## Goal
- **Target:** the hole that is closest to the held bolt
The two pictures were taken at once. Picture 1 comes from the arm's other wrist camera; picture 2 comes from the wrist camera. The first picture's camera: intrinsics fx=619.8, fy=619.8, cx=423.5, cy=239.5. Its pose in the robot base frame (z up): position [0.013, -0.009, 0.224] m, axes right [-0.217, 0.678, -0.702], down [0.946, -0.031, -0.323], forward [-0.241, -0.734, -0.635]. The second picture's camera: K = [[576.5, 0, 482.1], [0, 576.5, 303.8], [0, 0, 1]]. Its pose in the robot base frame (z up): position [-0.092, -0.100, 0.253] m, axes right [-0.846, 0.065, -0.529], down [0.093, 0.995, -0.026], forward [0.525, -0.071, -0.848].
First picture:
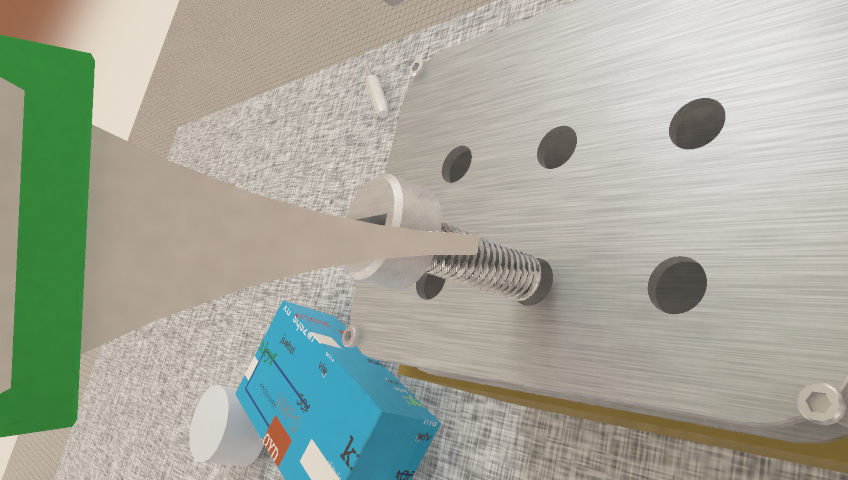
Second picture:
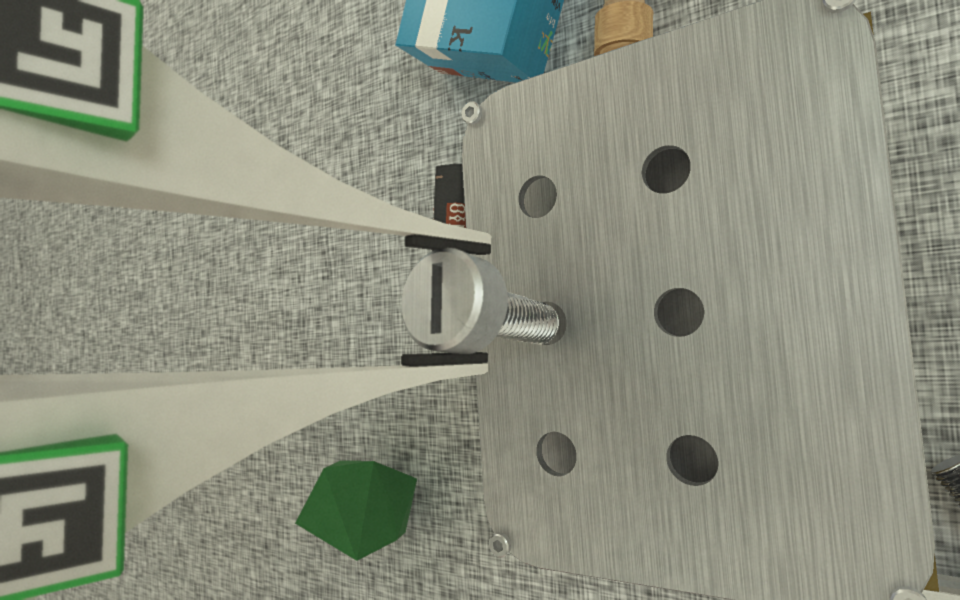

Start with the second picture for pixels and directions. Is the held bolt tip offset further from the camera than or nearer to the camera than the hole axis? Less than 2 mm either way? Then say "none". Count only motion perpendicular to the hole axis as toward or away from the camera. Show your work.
The second picture: tip at [541, 324], hole at [546, 323]
The first picture: tip at [524, 278], hole at [532, 281]
Let g be the gap along the axis, d the offset away from the second picture's camera, and s the offset downward in the second picture
s ≈ 0.2 mm
In the second picture it looks 1.5 mm out along the axis: 0.43 g + 0.9 d = 1.5
In the first picture it looks 2.0 mm out along the axis: 0.64 g - 0.2 d - 0.74 s = 2.0
Solving: g = 3.4 mm, d = 0.1 mm
=> none
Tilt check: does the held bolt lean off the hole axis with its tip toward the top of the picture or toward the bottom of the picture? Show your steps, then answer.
Tip at [541, 324]
30 mm back along its center line: [479, 308]
If it were straight, that would be at [485, 324]
The difference has a component of 15.7 px toward the top of the picture
At about 4.2 px/mm, that's 15.7 / 4.2 = 3.7 mm
Its rear end leans asin(3.7 / 30) = 7° that way, so its tip points toward the bottom of the picture
=> down
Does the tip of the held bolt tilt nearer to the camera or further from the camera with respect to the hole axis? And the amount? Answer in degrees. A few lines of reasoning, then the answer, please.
If it were straight, the held bolt would be seen about 26° from end-on
It's seen about 30° from end-on
Its rear end leans 30 - 26 = 4° further from the camera, so its tip points nearer to the camera
=> nearer, 4°
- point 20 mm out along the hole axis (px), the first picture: [480, 257]
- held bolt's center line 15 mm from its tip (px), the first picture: [479, 262]
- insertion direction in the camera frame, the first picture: [0.70, 0.32, 0.63]
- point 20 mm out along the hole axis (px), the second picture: [512, 323]
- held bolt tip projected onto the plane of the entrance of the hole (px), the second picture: [546, 323]
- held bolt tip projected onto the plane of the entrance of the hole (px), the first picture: [532, 281]
